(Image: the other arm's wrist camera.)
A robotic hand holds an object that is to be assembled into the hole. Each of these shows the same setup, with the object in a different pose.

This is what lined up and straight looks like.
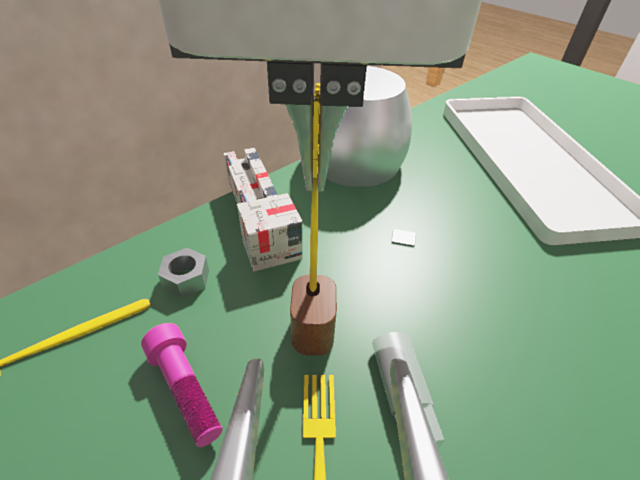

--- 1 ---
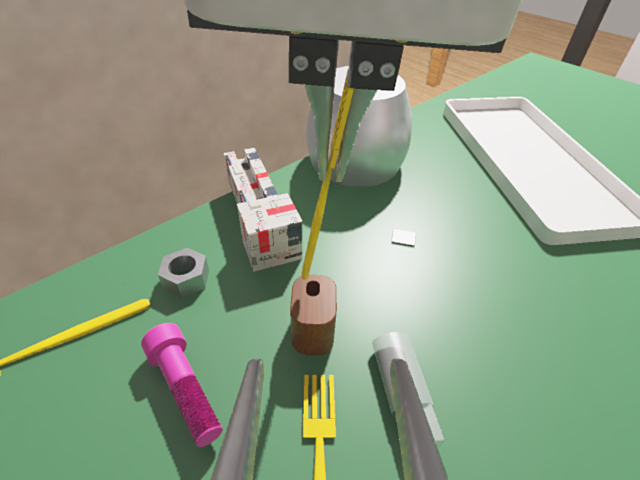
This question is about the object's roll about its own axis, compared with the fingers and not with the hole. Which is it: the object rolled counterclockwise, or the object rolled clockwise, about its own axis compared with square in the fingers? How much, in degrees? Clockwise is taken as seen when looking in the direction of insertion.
0 degrees
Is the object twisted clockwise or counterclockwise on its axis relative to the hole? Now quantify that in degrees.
0 degrees
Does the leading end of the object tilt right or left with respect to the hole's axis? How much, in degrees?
8 degrees left
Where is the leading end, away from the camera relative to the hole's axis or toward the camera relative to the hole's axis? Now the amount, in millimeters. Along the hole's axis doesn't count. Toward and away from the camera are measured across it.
0 mm
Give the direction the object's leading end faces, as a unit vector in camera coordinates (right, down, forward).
[-0.17, 0.66, 0.73]

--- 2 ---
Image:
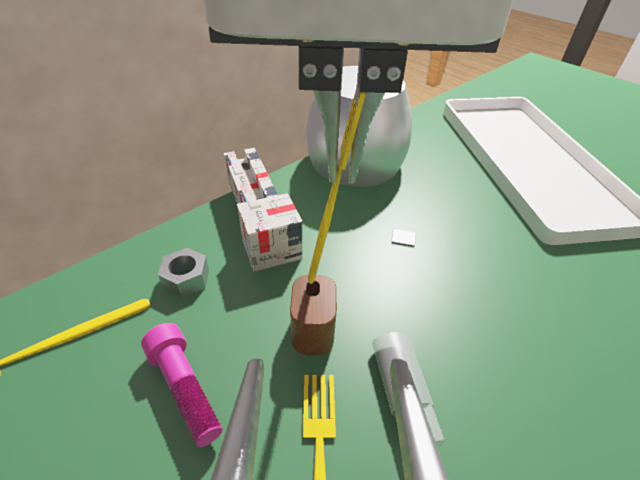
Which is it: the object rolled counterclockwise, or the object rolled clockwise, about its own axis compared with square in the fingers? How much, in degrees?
0 degrees
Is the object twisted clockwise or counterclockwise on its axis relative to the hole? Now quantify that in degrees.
0 degrees
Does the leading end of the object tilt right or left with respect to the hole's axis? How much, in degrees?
9 degrees left
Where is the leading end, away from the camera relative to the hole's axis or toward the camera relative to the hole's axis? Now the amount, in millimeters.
3 mm away
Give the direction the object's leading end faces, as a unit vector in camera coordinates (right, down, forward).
[-0.18, 0.70, 0.69]

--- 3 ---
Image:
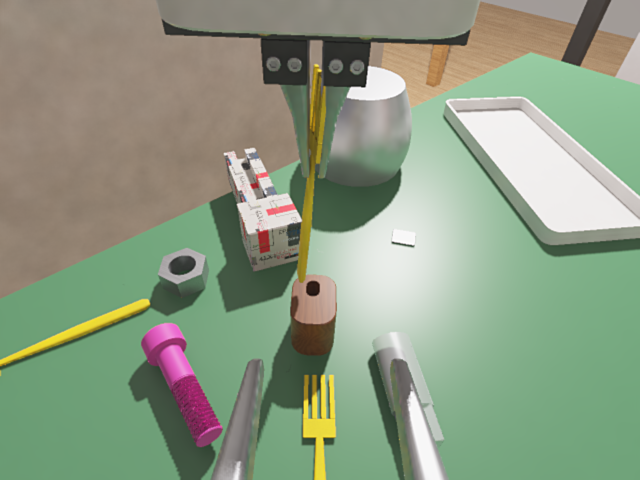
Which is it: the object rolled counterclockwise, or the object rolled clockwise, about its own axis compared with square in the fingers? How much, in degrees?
16 degrees counterclockwise
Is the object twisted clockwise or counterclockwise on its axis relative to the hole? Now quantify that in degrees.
16 degrees counterclockwise
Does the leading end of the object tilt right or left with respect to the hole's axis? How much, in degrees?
4 degrees left
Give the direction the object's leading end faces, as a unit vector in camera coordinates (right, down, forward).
[-0.10, 0.71, 0.69]

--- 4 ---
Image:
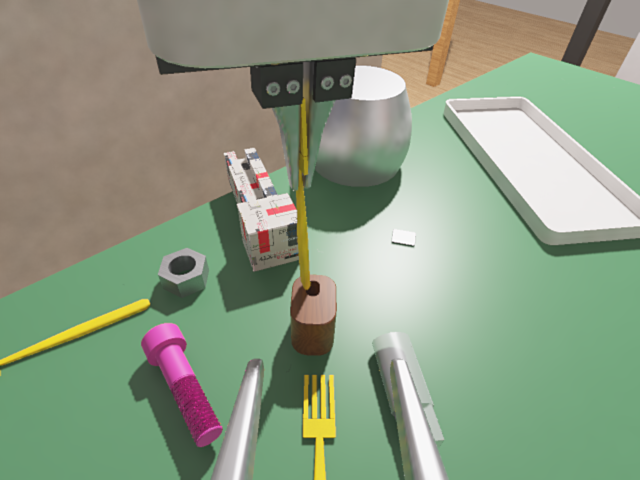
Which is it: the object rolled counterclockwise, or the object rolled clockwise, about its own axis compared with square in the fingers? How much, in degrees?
6 degrees counterclockwise
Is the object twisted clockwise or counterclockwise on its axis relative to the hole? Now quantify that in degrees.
28 degrees counterclockwise
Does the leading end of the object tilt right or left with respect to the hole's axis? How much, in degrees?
2 degrees right
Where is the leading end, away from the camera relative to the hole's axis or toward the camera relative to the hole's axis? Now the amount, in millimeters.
1 mm away
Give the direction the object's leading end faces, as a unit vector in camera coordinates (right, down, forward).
[0.01, 0.72, 0.70]

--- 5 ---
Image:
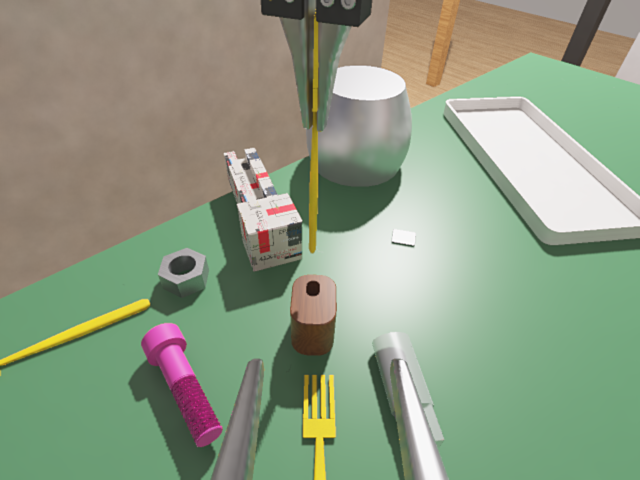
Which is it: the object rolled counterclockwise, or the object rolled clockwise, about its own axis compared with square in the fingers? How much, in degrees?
18 degrees counterclockwise
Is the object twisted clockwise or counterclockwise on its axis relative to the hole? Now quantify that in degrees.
0 degrees
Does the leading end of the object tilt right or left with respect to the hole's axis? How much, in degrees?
0 degrees
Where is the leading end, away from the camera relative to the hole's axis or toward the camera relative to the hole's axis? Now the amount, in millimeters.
7 mm away
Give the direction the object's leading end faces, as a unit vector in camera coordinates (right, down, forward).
[-0.03, 0.74, 0.67]

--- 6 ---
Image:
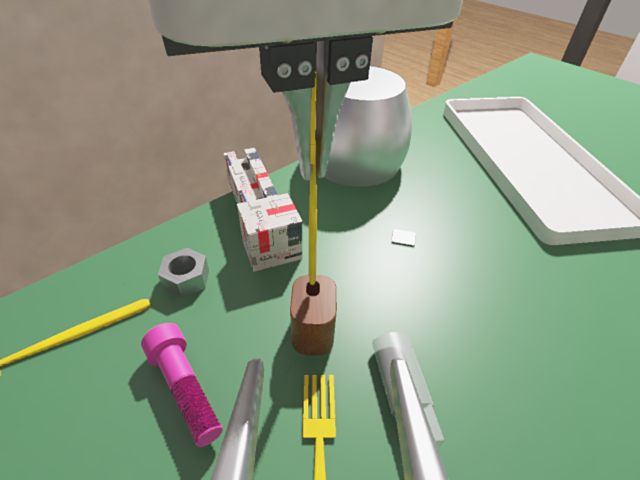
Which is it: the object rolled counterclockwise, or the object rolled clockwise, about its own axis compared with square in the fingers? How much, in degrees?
22 degrees clockwise
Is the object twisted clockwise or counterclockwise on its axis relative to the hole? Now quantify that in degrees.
0 degrees
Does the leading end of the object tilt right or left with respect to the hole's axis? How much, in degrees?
0 degrees
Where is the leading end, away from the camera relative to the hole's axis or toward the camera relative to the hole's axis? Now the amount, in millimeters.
1 mm toward
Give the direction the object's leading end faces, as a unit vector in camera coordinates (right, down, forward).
[-0.02, 0.72, 0.70]

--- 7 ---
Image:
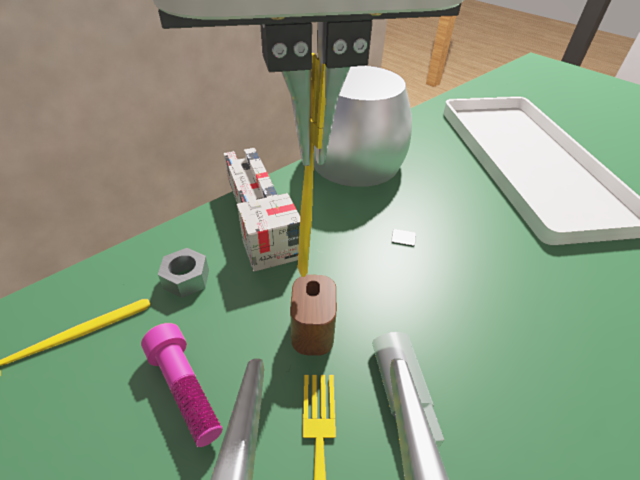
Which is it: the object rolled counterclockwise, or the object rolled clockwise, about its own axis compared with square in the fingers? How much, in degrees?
13 degrees counterclockwise
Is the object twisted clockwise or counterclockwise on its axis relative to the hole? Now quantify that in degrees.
28 degrees counterclockwise
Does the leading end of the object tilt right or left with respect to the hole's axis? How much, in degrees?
3 degrees left
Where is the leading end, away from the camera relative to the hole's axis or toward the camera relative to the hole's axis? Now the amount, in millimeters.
1 mm away
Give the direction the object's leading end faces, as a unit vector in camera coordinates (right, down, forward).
[-0.07, 0.74, 0.67]
